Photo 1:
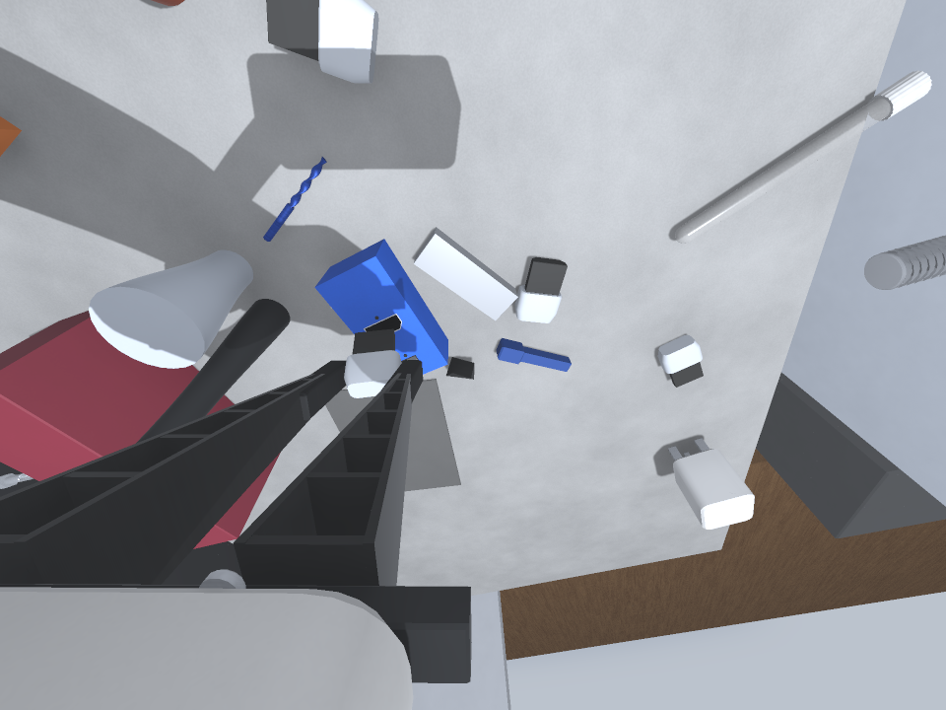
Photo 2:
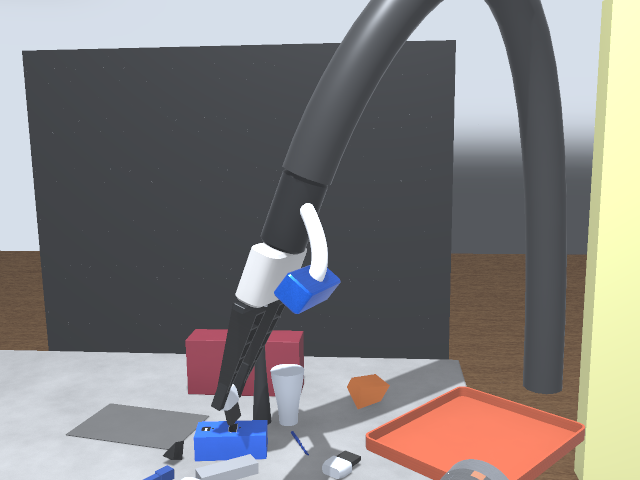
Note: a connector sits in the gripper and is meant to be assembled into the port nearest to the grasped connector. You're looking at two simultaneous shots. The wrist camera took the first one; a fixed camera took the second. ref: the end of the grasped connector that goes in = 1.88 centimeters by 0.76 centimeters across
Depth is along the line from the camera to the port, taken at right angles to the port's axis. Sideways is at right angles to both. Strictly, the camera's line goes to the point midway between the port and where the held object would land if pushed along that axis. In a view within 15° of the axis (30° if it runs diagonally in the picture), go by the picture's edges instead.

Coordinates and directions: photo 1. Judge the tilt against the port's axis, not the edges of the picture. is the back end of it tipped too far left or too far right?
right

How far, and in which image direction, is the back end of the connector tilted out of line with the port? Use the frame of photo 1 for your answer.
9° to the right

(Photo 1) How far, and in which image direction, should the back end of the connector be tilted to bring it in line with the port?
9° to the left

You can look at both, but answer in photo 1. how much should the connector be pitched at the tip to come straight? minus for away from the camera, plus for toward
-5°

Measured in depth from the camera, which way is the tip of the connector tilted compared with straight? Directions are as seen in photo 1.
Toward the camera

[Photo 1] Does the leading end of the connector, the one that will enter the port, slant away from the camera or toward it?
toward

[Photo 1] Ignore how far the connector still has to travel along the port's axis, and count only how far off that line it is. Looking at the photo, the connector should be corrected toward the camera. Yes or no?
Yes

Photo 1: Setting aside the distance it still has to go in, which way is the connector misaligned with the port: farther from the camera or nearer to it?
Farther

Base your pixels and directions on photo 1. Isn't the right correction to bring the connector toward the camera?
Yes

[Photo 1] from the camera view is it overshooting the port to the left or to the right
to the left

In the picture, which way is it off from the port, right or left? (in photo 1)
left

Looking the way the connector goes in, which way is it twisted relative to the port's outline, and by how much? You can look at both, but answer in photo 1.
Clockwise, 24°

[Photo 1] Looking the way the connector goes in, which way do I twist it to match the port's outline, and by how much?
Counterclockwise, 24°

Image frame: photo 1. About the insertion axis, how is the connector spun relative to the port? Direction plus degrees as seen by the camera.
CW 24°
